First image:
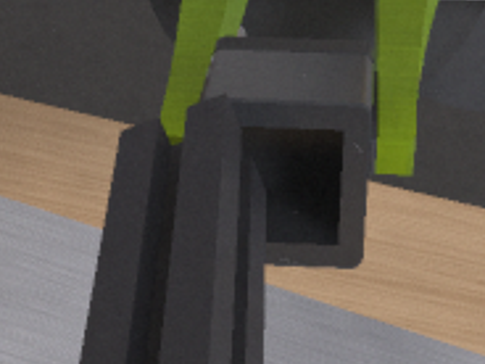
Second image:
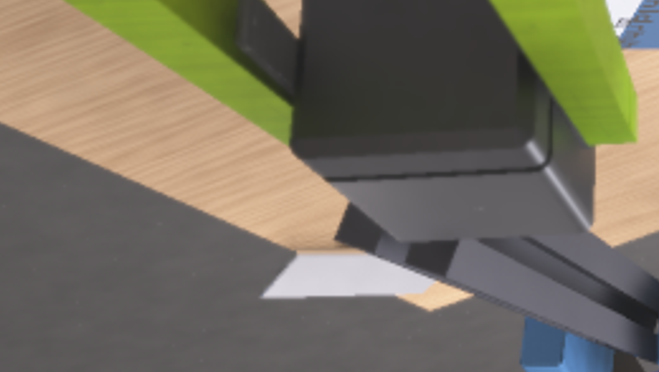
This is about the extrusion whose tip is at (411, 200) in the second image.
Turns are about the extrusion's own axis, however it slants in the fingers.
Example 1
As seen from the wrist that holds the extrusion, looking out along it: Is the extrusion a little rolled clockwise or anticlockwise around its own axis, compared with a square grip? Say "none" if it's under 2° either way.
Anticlockwise
